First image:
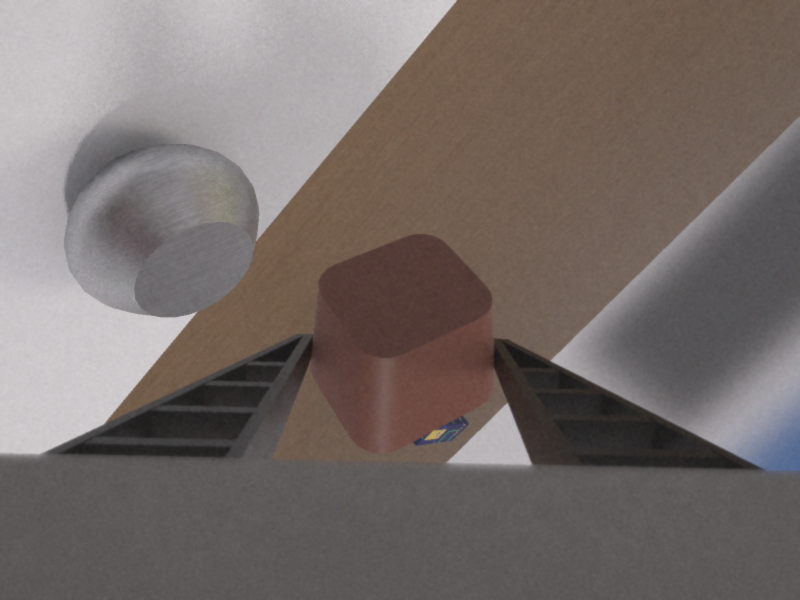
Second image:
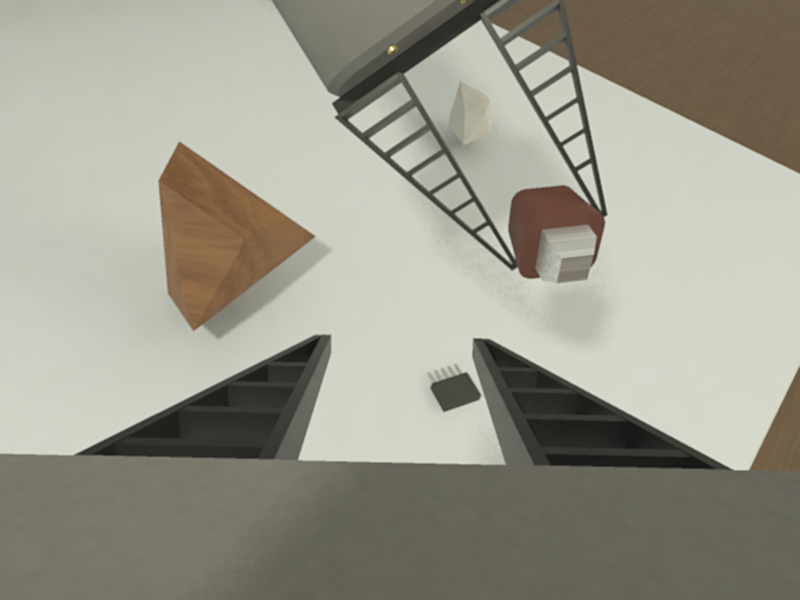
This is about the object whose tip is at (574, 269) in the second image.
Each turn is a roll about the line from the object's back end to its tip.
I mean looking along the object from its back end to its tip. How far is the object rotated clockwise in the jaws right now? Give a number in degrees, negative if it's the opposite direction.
-32

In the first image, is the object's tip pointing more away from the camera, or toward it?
Away

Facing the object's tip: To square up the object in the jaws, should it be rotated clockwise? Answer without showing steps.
No

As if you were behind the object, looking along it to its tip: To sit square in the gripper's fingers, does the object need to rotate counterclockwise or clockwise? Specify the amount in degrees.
Clockwise, 32 degrees
